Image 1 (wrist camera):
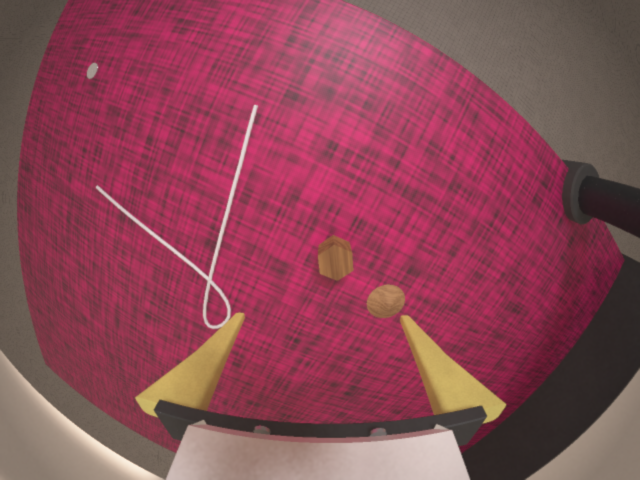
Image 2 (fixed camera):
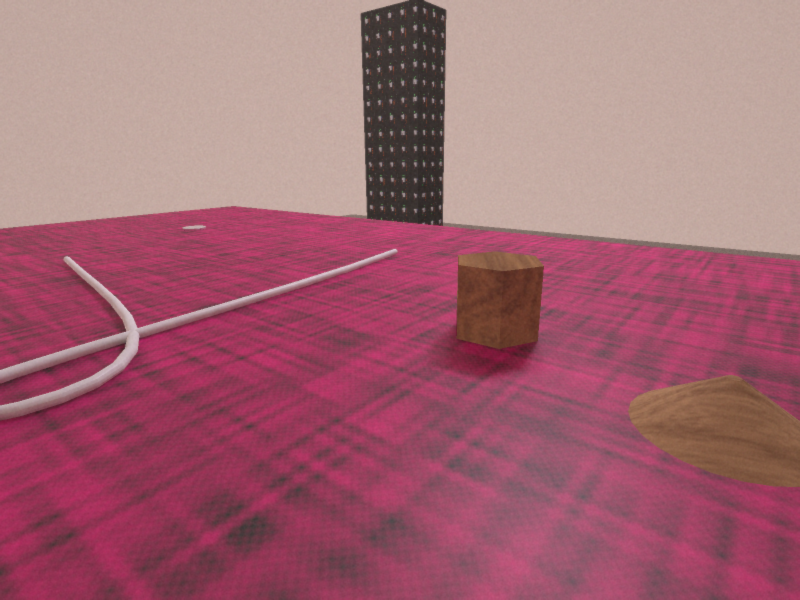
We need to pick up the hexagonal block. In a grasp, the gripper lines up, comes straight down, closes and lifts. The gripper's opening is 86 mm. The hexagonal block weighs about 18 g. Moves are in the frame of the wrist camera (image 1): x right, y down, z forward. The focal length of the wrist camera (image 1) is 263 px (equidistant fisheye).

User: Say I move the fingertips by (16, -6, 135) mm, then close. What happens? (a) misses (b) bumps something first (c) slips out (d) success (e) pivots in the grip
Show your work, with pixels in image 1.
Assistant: Open fingertips: (295, 274) and (376, 275)
Their height above the table: 19 mm
Way in: clear.
The fingers overlap it by 13 mm from their tips.
They meet a corner or a slope.
That's too steep for friction to hold.
Answer: c
